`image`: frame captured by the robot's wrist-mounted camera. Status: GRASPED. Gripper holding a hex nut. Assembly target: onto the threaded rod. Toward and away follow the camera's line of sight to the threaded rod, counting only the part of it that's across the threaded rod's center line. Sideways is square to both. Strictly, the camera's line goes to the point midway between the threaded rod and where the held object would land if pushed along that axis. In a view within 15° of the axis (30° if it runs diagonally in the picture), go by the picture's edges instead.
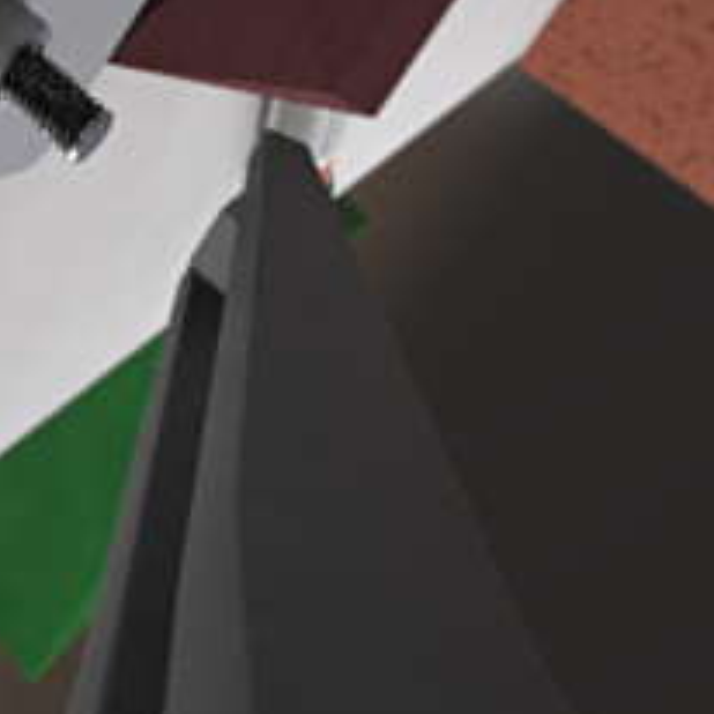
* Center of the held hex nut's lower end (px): [226, 223]
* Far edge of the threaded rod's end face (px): [100, 144]
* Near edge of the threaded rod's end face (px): [86, 133]
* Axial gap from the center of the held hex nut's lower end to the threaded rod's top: 18.1 mm
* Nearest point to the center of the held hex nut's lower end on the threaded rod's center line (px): [206, 241]
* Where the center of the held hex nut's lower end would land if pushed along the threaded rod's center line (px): [115, 124]
